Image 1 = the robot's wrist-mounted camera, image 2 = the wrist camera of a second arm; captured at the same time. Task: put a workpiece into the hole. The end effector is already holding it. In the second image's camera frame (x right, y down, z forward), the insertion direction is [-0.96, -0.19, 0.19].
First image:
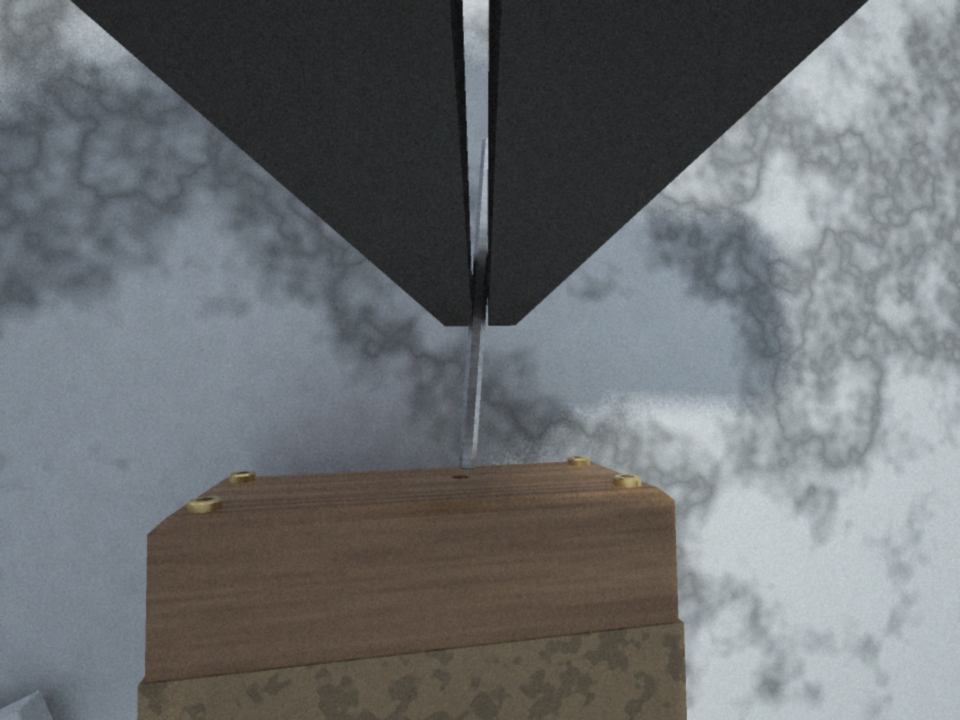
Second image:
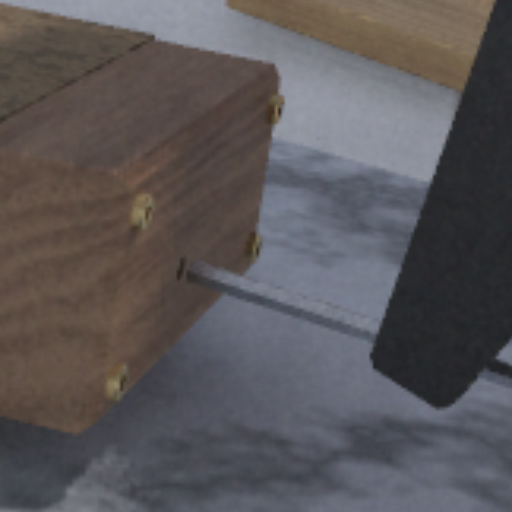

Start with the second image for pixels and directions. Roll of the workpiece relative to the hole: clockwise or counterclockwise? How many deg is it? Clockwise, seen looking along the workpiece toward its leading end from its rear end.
Hard to tell from this view: somewhere between 22.0° clockwise and 8.0° counterclockwise. A closer look or another angle would help.
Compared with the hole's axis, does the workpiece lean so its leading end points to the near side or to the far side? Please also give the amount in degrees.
Far side, 4.2°
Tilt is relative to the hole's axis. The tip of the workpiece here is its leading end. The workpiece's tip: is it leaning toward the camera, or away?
away
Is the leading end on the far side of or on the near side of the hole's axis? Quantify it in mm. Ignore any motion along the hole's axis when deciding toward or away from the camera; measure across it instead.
Near side, 1.3 mm
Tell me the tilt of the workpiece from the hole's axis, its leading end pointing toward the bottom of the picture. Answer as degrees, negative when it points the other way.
-5.4
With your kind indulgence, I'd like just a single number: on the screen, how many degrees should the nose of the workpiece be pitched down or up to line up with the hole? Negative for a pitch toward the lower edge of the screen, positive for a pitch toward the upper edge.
-5.4°
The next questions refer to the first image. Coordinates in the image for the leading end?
(466, 468)
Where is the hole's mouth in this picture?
(460, 477)
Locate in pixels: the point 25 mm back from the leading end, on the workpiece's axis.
(476, 337)
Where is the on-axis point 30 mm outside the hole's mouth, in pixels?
(458, 318)
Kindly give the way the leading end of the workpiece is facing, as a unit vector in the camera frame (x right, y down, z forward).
[-0.07, 0.99, -0.13]
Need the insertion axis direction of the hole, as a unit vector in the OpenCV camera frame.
[0.01, 1.00, -0.05]
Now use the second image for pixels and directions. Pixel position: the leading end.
(190, 270)
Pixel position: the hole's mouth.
(181, 268)
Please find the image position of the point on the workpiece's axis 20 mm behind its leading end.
(329, 316)
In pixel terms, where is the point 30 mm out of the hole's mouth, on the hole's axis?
(398, 316)
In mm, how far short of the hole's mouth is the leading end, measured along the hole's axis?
1.6 mm
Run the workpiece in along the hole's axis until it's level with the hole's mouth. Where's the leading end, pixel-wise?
(179, 267)
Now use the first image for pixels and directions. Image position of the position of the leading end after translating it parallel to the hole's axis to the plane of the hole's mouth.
(466, 477)
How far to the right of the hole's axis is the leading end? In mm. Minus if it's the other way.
1.3
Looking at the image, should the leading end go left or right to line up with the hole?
Left
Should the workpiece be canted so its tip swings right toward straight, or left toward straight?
Right
